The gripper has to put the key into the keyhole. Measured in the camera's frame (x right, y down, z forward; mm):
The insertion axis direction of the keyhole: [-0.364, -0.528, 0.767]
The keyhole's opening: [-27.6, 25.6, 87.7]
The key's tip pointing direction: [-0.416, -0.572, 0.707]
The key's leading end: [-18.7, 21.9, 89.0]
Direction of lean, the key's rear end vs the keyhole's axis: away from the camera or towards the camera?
Away
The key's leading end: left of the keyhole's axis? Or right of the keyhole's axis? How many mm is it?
9.4 mm right
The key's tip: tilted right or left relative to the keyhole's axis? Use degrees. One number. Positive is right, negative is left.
-3.2
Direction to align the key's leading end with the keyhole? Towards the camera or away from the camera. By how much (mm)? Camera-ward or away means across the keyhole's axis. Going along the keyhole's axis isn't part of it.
2.2 mm away
